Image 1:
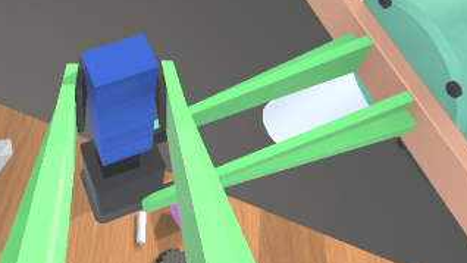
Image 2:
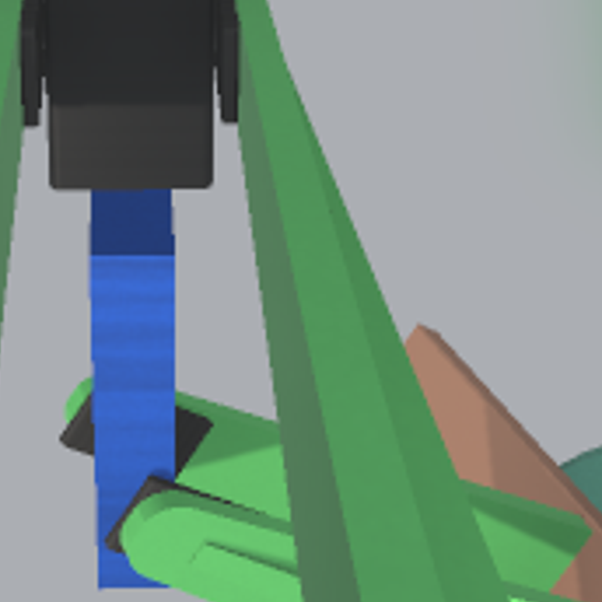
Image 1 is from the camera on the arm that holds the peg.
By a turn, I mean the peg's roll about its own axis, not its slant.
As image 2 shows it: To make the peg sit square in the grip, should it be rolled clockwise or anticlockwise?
Anticlockwise
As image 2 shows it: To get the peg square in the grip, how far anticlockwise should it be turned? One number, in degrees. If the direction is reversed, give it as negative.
19
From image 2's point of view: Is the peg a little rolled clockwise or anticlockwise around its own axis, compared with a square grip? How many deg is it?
19° clockwise
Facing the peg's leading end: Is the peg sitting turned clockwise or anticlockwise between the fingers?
Clockwise
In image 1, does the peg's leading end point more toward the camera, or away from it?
Away
